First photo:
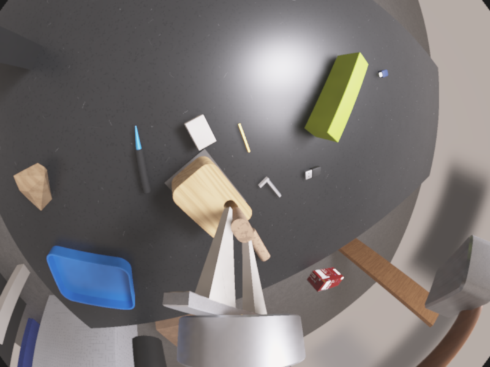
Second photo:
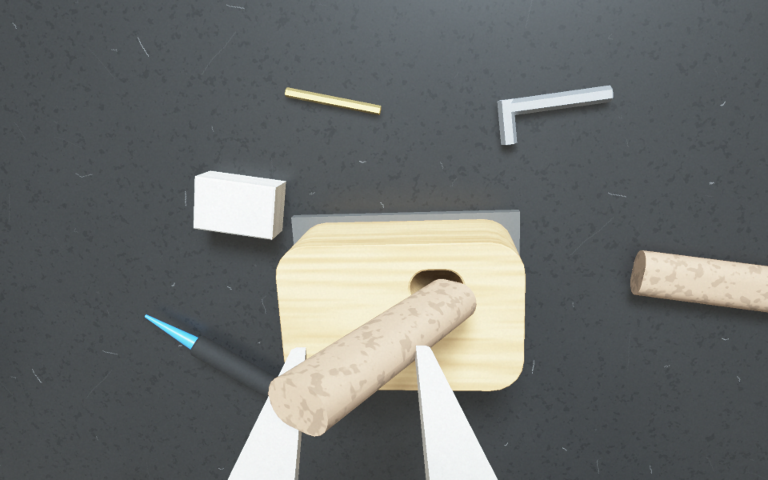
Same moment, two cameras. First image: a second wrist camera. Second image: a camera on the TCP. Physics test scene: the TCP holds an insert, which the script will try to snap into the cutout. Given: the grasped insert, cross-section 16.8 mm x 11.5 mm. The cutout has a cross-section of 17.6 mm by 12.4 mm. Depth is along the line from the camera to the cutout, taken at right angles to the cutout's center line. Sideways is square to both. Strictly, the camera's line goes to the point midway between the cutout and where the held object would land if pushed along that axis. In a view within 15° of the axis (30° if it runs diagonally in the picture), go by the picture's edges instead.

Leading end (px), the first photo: [237, 214]
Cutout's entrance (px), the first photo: [230, 207]
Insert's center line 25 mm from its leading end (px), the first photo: [238, 219]
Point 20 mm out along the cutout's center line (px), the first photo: [237, 216]
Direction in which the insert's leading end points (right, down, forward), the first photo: [-0.09, 0.02, 1.00]
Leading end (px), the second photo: [451, 298]
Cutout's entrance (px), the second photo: [436, 288]
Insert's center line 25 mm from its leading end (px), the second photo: [408, 328]
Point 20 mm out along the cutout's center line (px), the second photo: [435, 312]
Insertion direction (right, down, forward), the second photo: [0.10, -0.26, 0.96]
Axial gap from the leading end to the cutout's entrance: 10.7 mm
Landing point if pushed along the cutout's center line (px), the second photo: [451, 286]
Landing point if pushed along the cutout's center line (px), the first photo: [233, 209]

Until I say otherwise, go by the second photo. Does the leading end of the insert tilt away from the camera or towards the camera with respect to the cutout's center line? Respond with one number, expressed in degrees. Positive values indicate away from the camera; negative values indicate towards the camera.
-1.3

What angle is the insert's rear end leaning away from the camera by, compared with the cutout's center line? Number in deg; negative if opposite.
+1.3

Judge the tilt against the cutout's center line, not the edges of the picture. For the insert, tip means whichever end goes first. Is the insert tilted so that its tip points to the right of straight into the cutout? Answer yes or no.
yes

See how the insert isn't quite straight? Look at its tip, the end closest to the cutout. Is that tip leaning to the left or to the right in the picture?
Right

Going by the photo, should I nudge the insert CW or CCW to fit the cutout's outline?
Nudge it 2.8° CCW.

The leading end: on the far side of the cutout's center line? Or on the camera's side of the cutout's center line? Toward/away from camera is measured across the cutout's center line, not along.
Camera's side

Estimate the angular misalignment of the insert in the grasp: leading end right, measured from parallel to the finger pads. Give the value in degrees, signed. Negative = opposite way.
+36.7

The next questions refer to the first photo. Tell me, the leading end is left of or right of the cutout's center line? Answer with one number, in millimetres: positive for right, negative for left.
+1.0

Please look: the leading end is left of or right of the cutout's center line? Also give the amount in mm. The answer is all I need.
1.0 mm right
